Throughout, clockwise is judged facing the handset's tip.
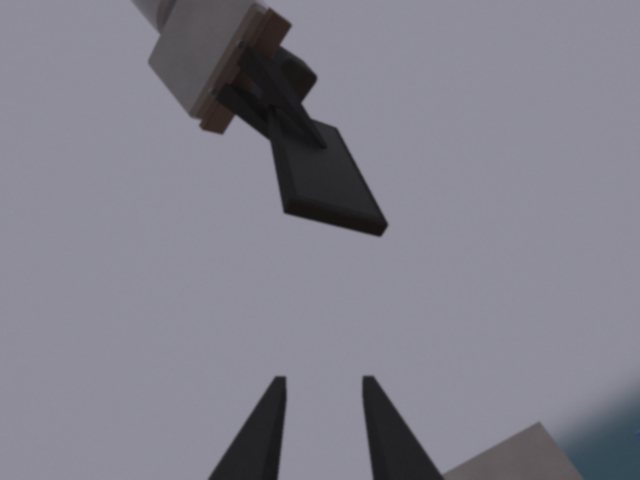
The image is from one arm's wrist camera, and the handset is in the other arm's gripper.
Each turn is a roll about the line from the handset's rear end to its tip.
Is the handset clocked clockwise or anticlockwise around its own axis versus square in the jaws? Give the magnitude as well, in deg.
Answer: Anticlockwise, 15°
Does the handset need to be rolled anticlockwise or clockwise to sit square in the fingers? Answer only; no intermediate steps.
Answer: Clockwise
